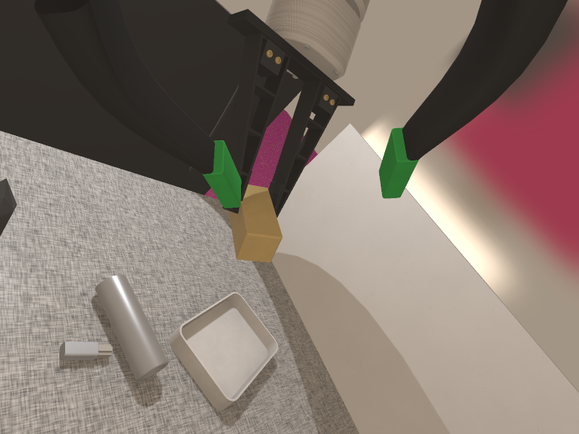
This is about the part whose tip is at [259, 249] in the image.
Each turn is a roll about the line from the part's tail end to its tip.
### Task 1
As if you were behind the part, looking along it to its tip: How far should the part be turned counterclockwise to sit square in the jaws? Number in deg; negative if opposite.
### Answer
19
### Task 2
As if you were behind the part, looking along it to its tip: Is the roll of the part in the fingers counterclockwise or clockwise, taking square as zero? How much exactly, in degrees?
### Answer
19 degrees clockwise
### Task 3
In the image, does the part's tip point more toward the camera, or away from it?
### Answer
toward
